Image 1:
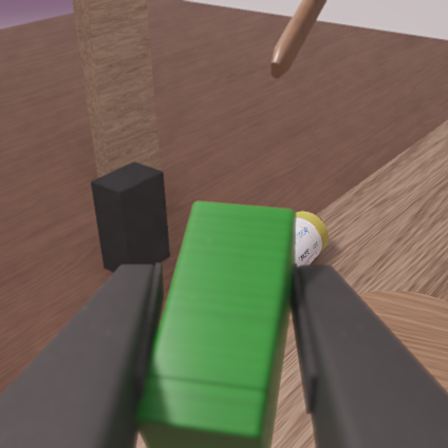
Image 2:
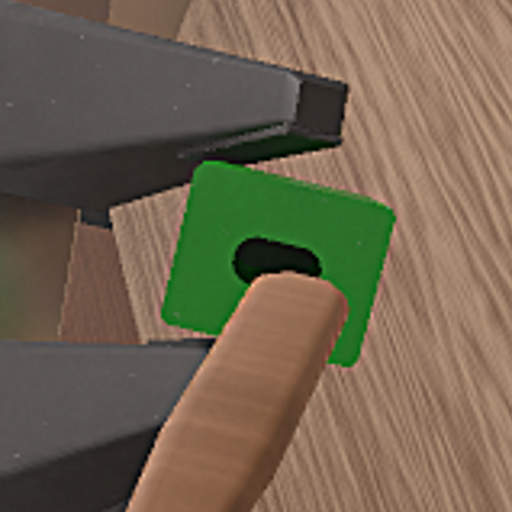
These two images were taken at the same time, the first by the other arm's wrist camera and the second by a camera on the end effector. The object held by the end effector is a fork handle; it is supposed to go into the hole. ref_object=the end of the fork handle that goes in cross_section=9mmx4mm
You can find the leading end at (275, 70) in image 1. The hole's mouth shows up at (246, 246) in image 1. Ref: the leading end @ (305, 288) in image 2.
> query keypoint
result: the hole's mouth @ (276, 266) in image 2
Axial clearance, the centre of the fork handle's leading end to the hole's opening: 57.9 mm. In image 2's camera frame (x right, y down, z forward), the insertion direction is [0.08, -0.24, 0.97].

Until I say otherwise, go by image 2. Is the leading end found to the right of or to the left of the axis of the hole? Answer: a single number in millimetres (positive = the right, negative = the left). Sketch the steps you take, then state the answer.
Leading end at (305, 288), hole at (276, 266)
Gap along the axis ≈ 57.9 mm
Pushed straight in, it lands at (294, 252)
Its miss has a component of 17.7 px to the right
Scale that way ≈ 8.5 px/mm
Offset = 17.7 / 8.5 = 2.1 mm
=> 2.1

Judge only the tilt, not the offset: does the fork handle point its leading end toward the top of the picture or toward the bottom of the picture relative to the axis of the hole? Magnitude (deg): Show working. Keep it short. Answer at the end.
Leading end at (305, 288)
30 mm back along its center line: (241, 408)
If it were straight, that would be at (314, 318)
The difference has a component of 92.1 px toward the bottom of the picture
At about 13.36 px/mm, that's 92.1 / 13.36 = 6.9 mm
Its tail end leans asin(6.9 / 30) = 13° that way, so its leading end points toward the top of the picture
=> Up, 13°

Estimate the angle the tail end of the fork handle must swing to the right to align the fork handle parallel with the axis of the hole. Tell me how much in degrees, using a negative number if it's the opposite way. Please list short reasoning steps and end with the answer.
Leading end at (305, 288)
30 mm back along its center line: (241, 408)
If it were straight, that would be at (314, 318)
The difference has a component of 70.8 px to the left
At about 13.37 px/mm, that's 70.8 / 13.37 = 5.3 mm
Its tail end leans asin(5.3 / 30) = 10° that way, so its leading end points to the right
=> 10

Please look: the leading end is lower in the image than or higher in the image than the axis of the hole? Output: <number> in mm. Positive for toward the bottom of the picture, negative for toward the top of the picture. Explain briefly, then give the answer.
Leading end at (305, 288), hole at (276, 266)
Gap along the axis ≈ 57.9 mm
Pushed straight in, it lands at (294, 252)
Its miss has a component of 13.7 px toward the top of the picture
Scale that way ≈ 8.6 px/mm
Offset = 13.7 / 8.6 = 1.6 mm
=> -1.6
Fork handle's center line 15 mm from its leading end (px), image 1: (297, 30)
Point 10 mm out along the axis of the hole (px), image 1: (254, 208)
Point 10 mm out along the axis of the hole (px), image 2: (277, 271)
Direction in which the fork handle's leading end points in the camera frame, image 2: [0.26, -0.45, 0.85]
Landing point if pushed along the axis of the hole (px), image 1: (237, 250)

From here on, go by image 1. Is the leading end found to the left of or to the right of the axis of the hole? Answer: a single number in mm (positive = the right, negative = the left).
-1.7

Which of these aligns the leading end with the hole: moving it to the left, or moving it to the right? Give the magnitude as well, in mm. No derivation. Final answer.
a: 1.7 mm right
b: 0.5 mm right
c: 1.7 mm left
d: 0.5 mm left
a
